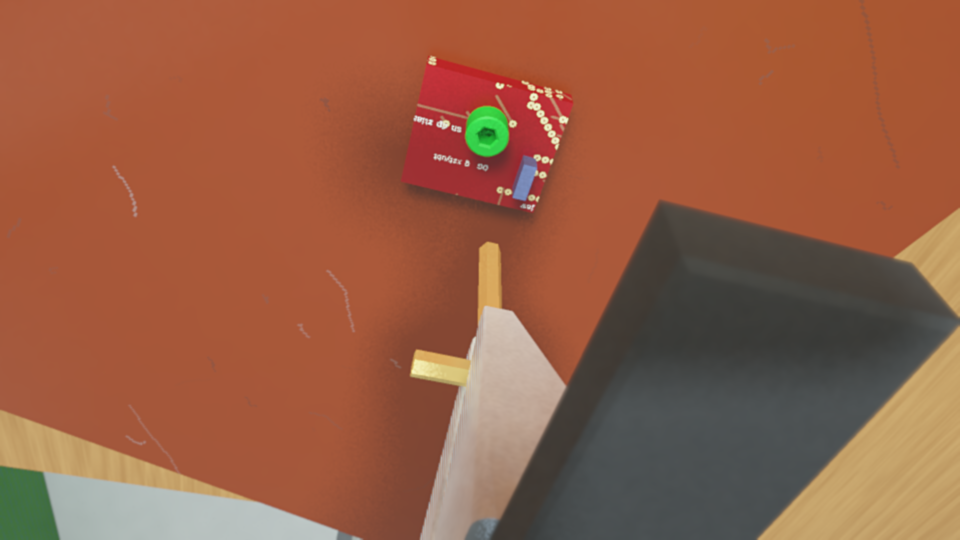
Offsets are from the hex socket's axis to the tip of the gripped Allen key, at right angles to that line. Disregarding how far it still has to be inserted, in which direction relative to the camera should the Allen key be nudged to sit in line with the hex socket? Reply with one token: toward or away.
toward

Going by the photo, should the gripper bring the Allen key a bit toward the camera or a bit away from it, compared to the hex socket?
A bit toward the camera, 9 mm.

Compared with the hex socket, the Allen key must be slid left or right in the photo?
Left

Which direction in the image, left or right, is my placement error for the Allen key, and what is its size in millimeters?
Right, 1 mm
